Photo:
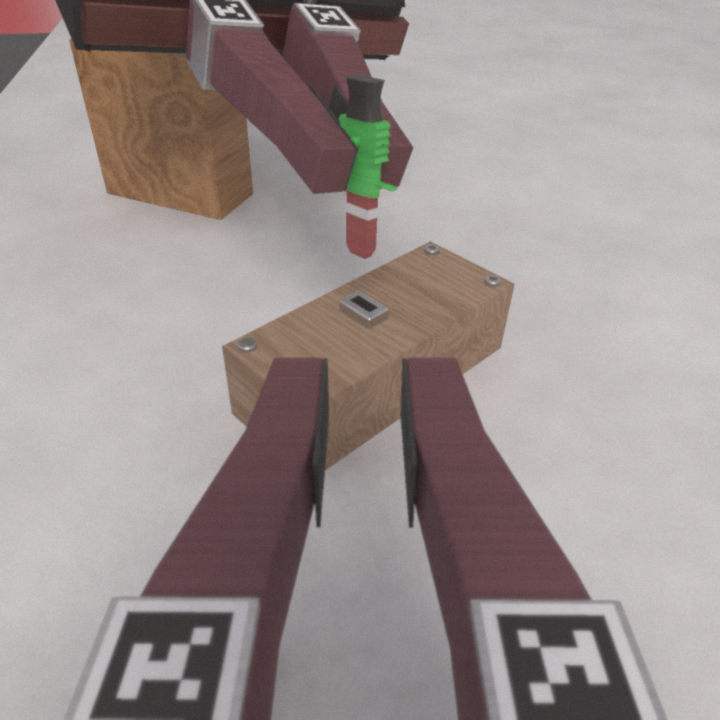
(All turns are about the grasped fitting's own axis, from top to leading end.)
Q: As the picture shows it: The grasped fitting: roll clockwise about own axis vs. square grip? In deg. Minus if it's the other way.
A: -13

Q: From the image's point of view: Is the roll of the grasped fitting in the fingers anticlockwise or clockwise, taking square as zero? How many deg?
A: Anticlockwise, 13°

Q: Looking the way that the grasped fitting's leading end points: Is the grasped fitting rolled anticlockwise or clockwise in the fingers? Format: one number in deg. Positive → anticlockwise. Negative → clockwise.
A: 13

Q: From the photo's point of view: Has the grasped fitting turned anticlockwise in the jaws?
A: Yes
